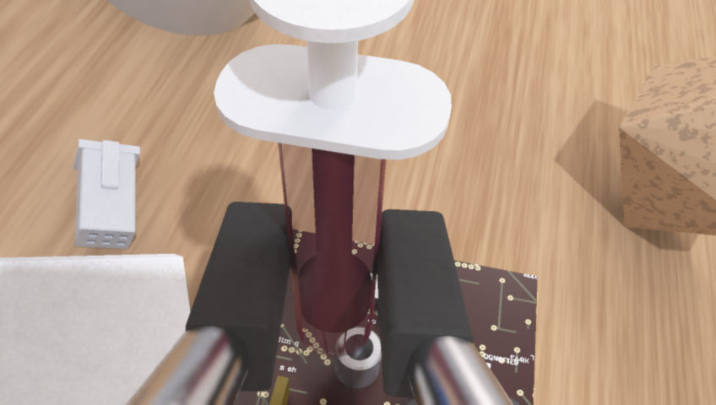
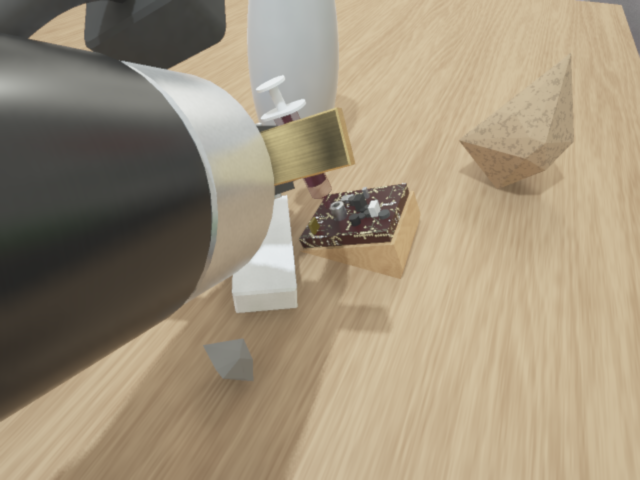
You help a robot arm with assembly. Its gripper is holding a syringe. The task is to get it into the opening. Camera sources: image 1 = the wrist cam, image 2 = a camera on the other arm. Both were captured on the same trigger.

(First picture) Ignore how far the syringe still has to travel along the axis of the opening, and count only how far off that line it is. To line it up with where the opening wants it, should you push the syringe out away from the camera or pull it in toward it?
Push out
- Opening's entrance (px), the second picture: (336, 205)
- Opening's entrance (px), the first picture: (359, 347)
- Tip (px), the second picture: (328, 207)
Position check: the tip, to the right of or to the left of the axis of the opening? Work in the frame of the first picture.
Left
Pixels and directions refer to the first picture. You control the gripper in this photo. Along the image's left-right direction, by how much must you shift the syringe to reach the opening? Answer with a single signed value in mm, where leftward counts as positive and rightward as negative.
-5 mm
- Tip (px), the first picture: (334, 349)
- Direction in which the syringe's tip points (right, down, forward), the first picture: [-0.02, 0.62, 0.78]
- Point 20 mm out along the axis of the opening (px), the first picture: (366, 294)
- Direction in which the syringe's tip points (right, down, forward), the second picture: [0.39, 0.77, 0.50]
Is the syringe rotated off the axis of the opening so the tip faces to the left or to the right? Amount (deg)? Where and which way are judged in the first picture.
2° right
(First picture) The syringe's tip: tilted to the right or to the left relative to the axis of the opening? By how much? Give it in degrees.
2° right
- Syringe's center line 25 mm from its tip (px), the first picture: (334, 280)
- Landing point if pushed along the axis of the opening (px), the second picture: (328, 207)
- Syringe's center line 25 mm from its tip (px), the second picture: (312, 172)
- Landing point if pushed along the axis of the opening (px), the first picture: (334, 350)
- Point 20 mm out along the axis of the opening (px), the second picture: (324, 177)
